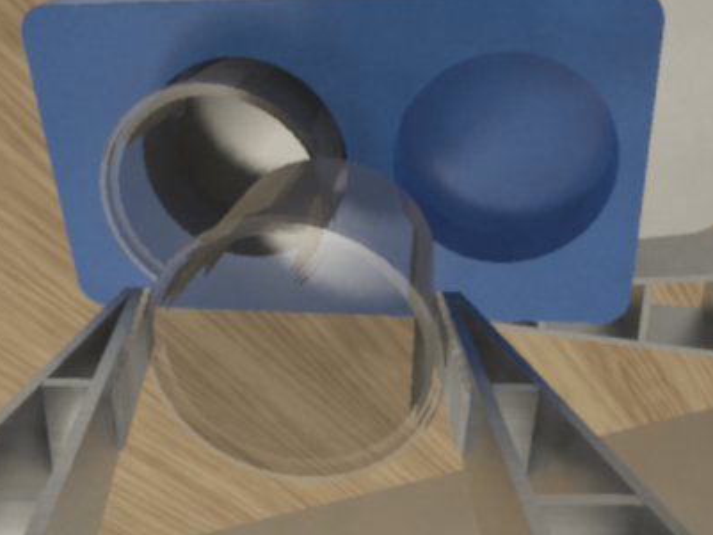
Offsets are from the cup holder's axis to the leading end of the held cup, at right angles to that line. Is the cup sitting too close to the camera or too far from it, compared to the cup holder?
Too far
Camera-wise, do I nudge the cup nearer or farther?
nearer
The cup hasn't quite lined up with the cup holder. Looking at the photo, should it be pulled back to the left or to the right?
It should be pulled back to the right.
